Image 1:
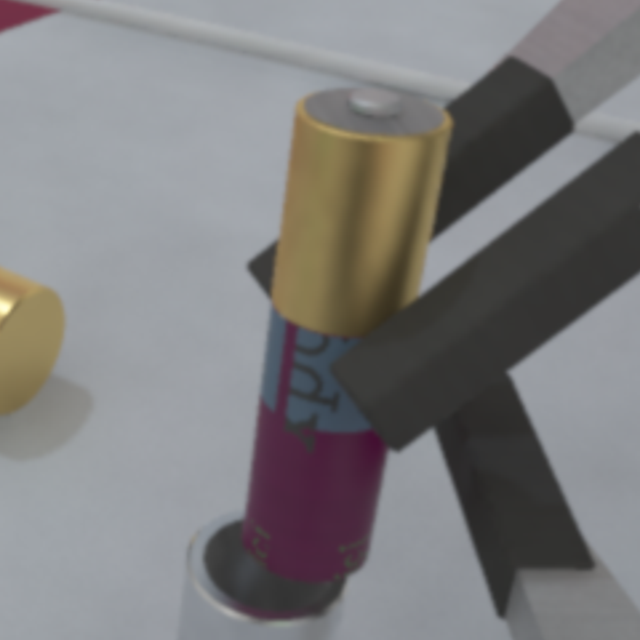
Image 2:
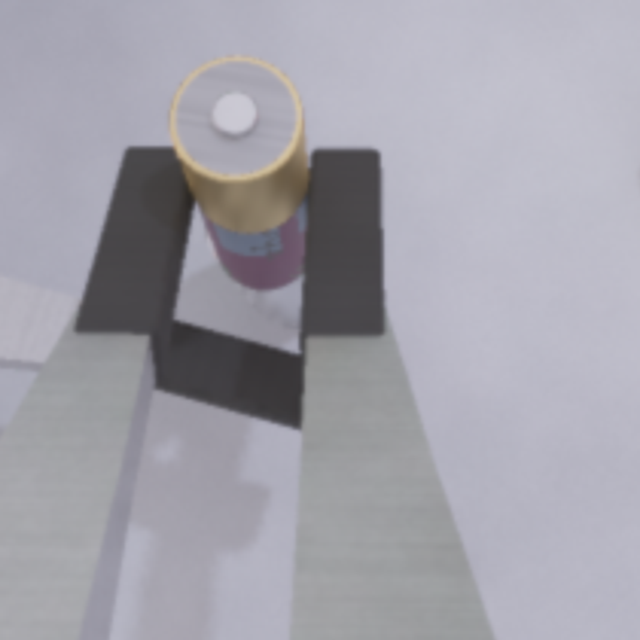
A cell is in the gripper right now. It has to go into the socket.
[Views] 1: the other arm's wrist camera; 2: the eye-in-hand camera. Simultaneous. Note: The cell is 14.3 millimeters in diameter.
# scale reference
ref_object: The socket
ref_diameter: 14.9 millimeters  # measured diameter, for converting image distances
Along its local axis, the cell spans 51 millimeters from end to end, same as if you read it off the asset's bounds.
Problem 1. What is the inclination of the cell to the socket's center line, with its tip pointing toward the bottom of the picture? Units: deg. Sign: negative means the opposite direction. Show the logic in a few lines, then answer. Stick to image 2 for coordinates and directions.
Tip at x=265, y=243
50 mm back along its center line: x=235, y=117
If it were straight, that would be at x=175, y=102
The difference has a component of 15.8 px toward the bottom of the picture
At about 8.72 px/mm, that's 15.8 / 8.72 = 1.8 mm
Its rear end leans asin(1.8 / 50) = 2° that way, so its tip points toward the top of the picture
Answer: -2
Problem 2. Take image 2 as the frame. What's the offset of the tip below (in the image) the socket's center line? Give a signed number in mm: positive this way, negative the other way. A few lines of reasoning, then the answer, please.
Tip at x=265, y=243, socket at x=264, y=217
Gap along the axis ≈ 1.3 mm
Pushed straight in, it lands at x=267, y=245
Its miss has a component of 28.3 px toward the bottom of the picture
Scale that way ≈ 6.57 px/mm
Offset = 28.3 / 6.57 = 4.3 mm
Answer: +4.3
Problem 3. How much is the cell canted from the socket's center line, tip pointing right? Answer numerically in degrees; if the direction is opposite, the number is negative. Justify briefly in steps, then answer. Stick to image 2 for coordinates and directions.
Tip at x=265, y=243
50 mm back along its center line: x=235, y=117
If it were straight, that would be at x=175, y=102
The difference has a component of 59.7 px right
At about 9.25 px/mm, that's 59.7 / 9.25 = 6.5 mm
Its rear end leans asin(6.5 / 50) = 7° that way, so its tip points left
Answer: -7
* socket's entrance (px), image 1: x=268, y=562
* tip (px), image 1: x=304, y=545
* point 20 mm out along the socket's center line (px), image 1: x=293, y=425
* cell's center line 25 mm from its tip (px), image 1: x=335, y=349
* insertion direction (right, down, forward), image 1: [-0.04, 0.75, 0.66]
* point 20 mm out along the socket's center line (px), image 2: x=235, y=169
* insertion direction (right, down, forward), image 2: [0.13, 0.30, 0.94]
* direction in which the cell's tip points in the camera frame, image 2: [0.00, 0.27, 0.96]
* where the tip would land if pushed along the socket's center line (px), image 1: x=303, y=553
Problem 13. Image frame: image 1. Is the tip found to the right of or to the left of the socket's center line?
right
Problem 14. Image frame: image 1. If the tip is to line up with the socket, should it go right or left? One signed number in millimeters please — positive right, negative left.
-3.6
